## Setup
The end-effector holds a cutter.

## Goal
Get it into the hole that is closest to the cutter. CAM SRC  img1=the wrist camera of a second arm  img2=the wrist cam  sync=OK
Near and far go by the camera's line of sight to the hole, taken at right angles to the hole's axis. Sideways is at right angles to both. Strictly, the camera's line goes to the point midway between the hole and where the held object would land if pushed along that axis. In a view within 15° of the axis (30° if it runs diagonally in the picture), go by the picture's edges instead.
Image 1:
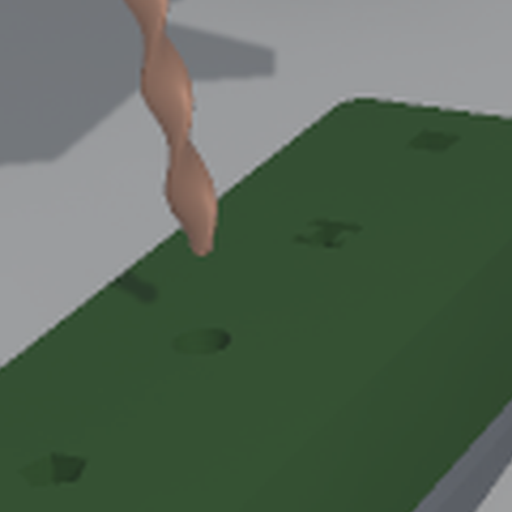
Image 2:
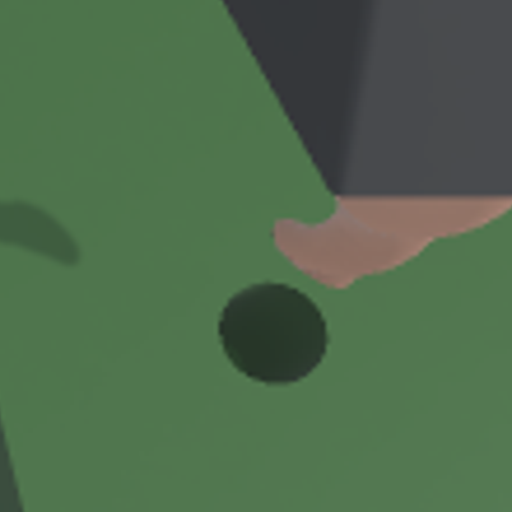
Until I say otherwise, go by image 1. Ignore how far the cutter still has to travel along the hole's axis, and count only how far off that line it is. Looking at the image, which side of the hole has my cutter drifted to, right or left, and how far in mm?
Right, 0.8 mm
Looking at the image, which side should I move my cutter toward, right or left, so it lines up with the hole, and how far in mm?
Left, 0.8 mm
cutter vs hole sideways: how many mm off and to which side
0.8 mm, right
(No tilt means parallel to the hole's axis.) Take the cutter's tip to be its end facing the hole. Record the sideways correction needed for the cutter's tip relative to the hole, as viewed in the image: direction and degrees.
Left, 7°
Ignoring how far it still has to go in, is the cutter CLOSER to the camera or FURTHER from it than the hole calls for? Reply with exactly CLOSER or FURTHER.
FURTHER
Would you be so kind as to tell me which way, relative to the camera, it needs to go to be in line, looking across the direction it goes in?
Toward the camera
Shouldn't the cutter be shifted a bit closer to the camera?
Yes
